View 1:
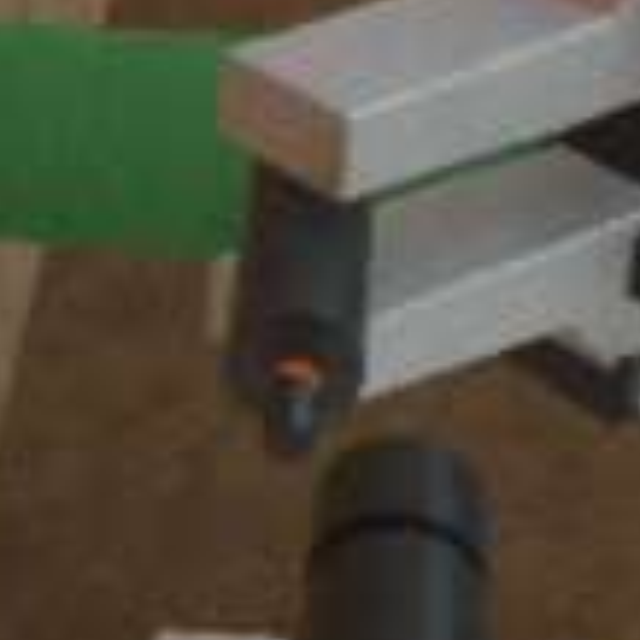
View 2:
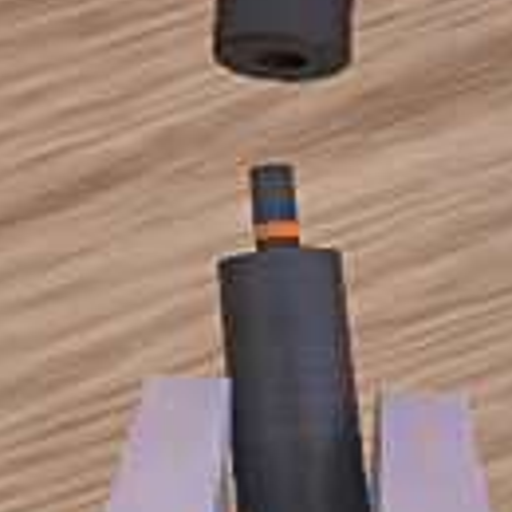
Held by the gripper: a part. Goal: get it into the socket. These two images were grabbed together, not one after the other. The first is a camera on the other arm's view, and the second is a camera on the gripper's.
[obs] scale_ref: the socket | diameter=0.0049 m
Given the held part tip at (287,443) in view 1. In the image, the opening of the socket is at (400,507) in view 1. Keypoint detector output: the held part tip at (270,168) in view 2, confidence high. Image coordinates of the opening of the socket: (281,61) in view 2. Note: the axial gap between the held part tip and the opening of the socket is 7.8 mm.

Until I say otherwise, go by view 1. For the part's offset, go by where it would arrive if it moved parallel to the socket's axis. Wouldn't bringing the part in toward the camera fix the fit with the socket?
Yes
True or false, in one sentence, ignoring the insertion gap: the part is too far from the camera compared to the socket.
True, it is too far from the camera.
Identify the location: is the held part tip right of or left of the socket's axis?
left
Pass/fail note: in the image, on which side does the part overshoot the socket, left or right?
Left
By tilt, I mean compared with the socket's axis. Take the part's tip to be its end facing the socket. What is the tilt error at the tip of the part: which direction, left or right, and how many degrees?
Right, 1.8°
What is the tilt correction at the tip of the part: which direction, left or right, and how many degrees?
Left, 1.8°
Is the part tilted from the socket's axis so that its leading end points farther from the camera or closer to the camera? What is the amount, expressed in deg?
farther, 8.4 degrees
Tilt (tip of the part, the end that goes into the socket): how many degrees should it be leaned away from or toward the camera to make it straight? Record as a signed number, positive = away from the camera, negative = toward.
-8.4°
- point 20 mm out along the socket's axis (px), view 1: (407,362)
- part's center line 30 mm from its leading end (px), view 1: (307,214)
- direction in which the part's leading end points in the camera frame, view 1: [-0.05, 0.52, -0.85]
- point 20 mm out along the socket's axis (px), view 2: (269,278)
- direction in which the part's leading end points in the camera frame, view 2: [-0.08, -0.93, 0.35]
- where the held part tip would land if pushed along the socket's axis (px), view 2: (274,90)
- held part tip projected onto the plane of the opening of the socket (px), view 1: (279,503)
